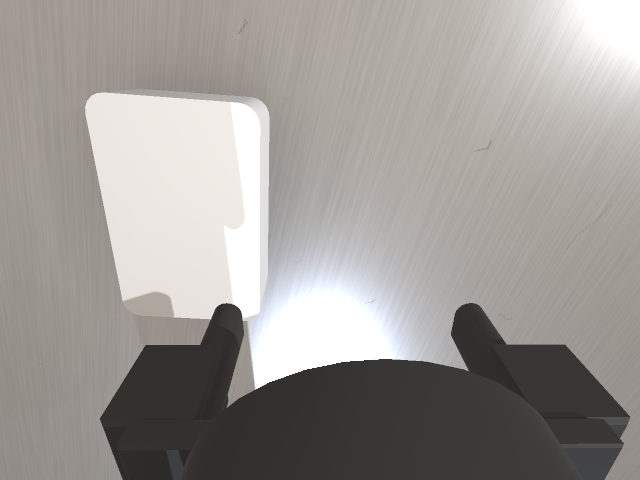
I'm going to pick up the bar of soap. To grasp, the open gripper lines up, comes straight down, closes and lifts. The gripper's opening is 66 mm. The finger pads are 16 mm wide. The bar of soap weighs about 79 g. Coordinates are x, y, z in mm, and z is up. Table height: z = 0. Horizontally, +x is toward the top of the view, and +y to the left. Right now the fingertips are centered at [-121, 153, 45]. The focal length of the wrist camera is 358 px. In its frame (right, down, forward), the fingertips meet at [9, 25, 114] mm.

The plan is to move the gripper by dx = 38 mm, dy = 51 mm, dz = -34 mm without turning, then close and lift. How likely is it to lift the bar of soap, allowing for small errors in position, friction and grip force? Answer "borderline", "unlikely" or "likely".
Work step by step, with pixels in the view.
Open fingertips: [109, 174] and [294, 174]
Their height above the table: 11 mm
Way in: clear.
The fingers overlap it by 13 mm from their tips.
Width at the pads: 52 mm
Once gripped, the pads press on it about 5° from head-on.
Weight: about 79 g
Center of mass: [194, 211], 14 mm horizontally from the middle of where it's gripped
The pads can hold that.
Answer: likely

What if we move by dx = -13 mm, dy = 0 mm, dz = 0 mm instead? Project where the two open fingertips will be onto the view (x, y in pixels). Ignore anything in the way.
[247, 351] and [444, 351]
